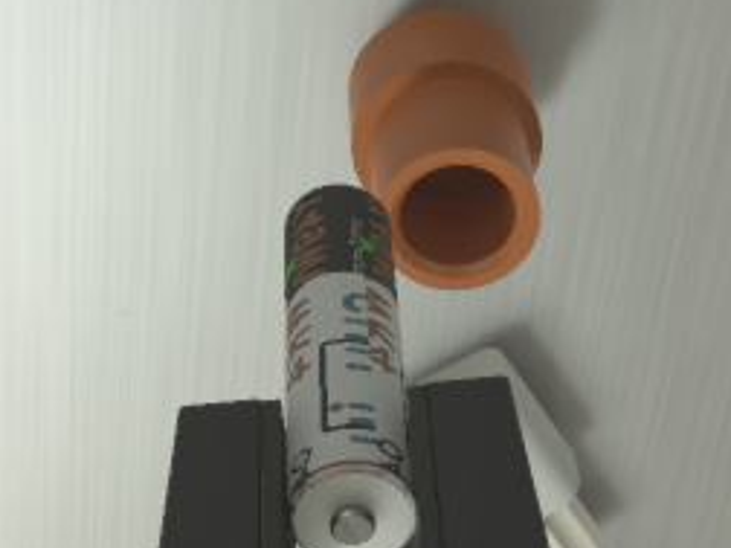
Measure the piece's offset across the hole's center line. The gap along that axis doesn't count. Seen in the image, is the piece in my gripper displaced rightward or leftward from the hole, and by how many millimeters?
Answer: Leftward, 12.4 mm
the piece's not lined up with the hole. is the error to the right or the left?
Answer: to the left
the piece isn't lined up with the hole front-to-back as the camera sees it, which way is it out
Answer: forward, toward the camera
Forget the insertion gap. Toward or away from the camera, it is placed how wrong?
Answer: Too much toward the camera
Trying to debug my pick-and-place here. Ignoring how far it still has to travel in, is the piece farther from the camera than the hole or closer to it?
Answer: Closer
